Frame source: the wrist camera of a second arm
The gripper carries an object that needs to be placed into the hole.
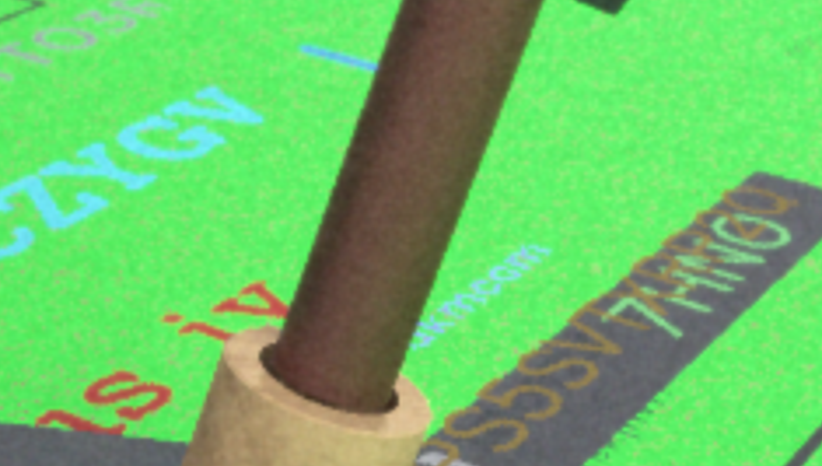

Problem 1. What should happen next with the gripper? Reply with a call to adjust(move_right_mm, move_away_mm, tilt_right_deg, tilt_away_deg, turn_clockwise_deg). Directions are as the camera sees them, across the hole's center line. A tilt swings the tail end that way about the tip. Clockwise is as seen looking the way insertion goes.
adjust(-0.1, 0.0, 0, 0, 0)

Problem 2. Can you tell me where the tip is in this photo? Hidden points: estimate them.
[330, 376]

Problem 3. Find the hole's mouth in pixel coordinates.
[329, 377]

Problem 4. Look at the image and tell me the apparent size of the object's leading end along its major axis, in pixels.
125 px

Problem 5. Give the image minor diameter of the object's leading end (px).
47 px

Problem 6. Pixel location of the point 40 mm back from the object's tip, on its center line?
[463, 24]

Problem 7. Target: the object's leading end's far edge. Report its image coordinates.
[338, 355]

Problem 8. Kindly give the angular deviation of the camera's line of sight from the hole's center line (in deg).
68 degrees

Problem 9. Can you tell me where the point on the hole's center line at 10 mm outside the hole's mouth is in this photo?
[361, 294]

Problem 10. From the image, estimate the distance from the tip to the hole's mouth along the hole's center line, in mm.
0.2 mm

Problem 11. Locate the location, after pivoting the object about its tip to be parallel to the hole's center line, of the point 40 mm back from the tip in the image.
[463, 24]

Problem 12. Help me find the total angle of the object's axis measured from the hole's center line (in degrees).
0 degrees
